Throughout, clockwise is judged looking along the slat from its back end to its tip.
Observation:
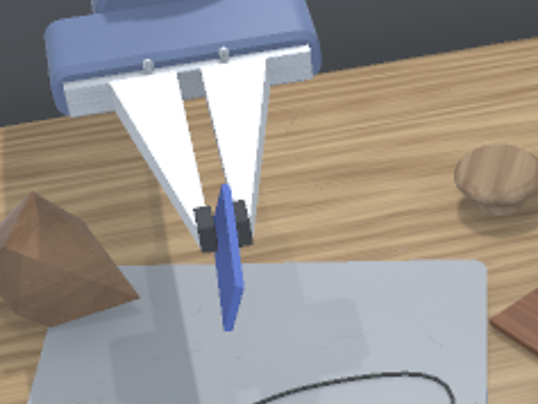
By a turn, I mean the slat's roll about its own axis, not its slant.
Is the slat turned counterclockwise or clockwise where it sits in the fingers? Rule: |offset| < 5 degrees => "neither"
Counterclockwise
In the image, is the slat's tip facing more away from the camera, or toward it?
Toward
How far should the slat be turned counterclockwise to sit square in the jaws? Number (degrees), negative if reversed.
-19
